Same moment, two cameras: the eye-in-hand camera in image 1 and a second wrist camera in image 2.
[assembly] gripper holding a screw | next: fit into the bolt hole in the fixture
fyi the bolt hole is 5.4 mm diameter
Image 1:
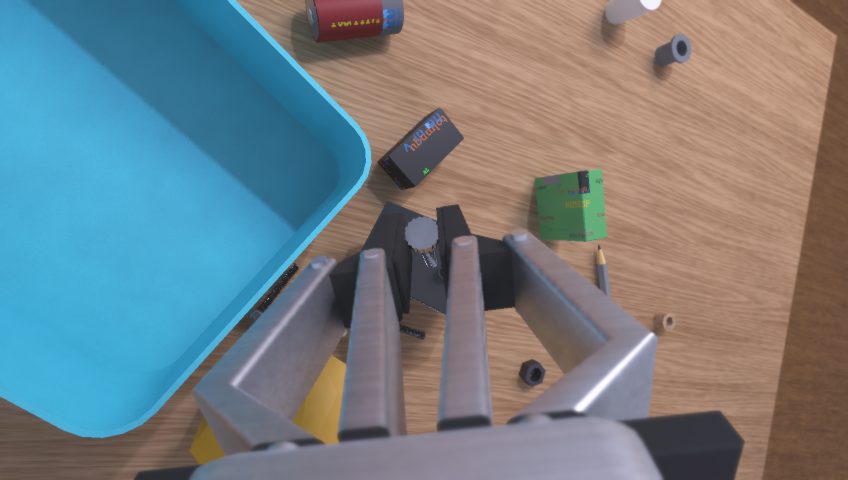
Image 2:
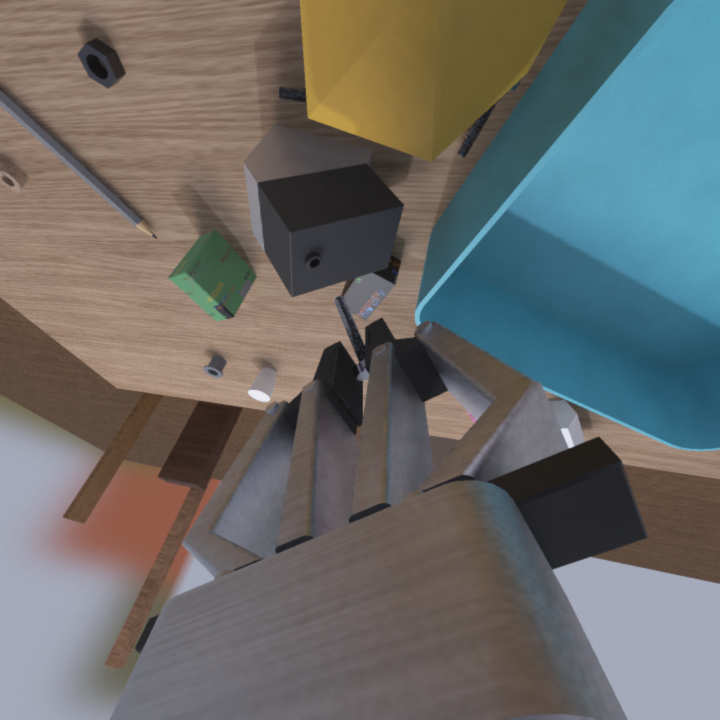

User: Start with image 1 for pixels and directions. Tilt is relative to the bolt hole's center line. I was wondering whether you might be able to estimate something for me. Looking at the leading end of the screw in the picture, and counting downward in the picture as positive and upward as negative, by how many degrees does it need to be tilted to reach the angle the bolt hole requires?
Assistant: -2°
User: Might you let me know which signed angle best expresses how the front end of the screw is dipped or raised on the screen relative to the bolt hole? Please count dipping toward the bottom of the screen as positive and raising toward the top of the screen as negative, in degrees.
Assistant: +2°
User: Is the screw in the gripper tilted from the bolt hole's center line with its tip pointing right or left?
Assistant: left
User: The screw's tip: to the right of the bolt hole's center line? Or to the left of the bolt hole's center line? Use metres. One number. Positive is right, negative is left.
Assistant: -0.0001
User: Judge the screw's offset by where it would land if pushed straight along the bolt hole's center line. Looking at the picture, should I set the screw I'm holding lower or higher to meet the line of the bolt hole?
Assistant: higher
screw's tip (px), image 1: (431, 262)
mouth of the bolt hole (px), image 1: (445, 271)
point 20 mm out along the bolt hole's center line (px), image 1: (434, 261)
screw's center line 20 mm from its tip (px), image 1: (426, 248)
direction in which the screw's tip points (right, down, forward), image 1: [0.11, 0.33, 0.94]
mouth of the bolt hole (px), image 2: (314, 263)
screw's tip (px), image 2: (339, 298)
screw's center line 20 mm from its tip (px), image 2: (355, 338)
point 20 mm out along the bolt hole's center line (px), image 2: (335, 293)
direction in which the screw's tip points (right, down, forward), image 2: [-0.36, -0.86, 0.37]
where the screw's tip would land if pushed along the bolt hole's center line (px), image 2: (313, 261)
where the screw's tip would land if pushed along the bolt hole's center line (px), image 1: (444, 274)
